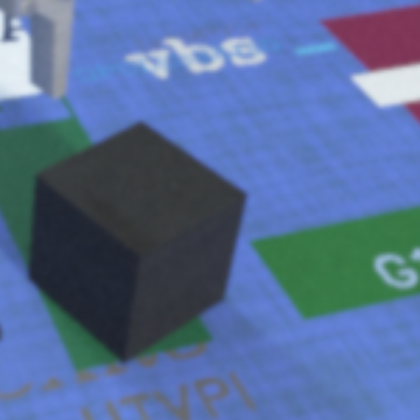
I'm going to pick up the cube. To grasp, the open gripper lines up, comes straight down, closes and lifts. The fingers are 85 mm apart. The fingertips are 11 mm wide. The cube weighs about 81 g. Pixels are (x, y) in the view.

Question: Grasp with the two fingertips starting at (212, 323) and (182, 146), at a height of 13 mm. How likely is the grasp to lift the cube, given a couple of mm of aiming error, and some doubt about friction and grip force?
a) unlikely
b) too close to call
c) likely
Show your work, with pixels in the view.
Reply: Way in: clear.
The fingers overlap it by 32 mm from their tips.
They meet a corner or a slope.
That's too steep for friction to hold.
Answer: a
